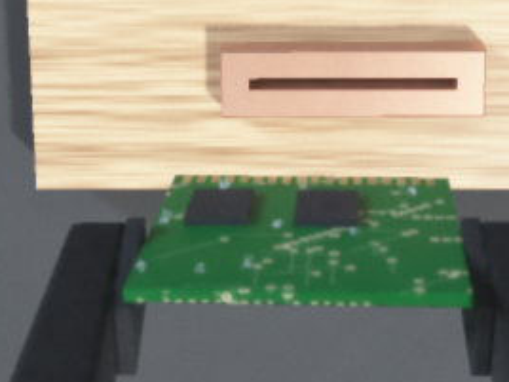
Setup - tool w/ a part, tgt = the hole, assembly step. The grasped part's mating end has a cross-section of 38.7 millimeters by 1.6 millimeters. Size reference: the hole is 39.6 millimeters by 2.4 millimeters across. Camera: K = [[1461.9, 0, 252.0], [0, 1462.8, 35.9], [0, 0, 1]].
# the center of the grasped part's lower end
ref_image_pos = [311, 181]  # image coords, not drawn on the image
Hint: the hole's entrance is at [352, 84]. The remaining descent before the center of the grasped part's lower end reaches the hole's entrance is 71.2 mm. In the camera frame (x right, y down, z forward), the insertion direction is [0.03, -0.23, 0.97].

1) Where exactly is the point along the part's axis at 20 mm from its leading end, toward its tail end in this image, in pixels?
[305, 225]

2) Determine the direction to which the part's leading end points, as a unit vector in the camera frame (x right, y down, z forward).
[0.08, -0.19, 0.98]

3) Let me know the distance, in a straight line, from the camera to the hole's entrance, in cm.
27.9 cm

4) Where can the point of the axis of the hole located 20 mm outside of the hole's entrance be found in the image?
[356, 113]

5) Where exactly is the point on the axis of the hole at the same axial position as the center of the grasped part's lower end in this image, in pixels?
[370, 214]

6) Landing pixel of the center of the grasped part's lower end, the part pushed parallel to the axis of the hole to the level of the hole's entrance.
[308, 58]

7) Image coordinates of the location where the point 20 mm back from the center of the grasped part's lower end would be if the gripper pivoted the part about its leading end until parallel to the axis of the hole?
[312, 231]

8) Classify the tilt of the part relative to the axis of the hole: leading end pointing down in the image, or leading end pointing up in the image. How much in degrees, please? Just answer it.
down, 2°

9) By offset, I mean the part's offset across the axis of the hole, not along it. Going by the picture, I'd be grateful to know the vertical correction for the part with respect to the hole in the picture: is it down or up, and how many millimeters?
Down, 5.0 mm

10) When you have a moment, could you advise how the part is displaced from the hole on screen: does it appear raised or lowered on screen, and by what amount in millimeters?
Raised, 5.0 mm
